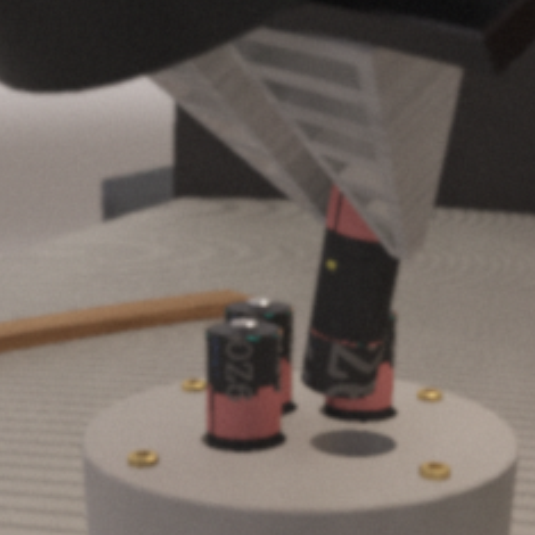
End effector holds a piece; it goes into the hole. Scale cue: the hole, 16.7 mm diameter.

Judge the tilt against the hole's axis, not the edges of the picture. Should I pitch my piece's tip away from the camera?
No.
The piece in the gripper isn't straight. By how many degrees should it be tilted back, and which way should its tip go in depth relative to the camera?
7°, tip toward the camera
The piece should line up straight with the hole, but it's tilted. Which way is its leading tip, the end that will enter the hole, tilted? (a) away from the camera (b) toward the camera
a
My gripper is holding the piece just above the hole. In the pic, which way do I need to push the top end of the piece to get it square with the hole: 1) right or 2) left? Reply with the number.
2
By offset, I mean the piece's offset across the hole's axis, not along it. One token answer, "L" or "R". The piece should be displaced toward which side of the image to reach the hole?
R
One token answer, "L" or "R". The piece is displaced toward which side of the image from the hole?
L
